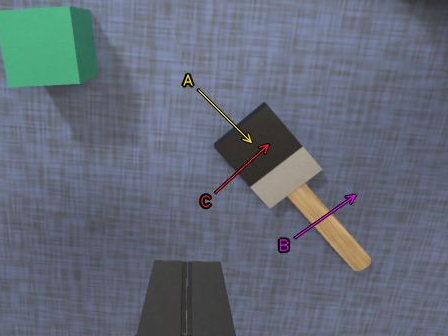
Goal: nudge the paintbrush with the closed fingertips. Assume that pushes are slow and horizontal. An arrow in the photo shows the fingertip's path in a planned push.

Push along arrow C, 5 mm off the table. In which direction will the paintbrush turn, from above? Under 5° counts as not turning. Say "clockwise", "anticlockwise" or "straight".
clockwise
